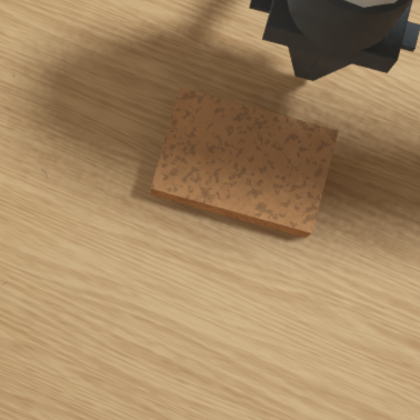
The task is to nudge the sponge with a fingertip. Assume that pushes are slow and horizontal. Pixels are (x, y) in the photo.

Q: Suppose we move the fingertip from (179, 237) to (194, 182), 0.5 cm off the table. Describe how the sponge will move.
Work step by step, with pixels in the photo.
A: In the photo, it goes mostly up.
The center of mass is at (243, 163).
The push's line passes left of the center of mass.
Pushing up, left of the center of mass, turns it clockwise.
Answer: It slides, and turns clockwise by about 10° (seen from above).
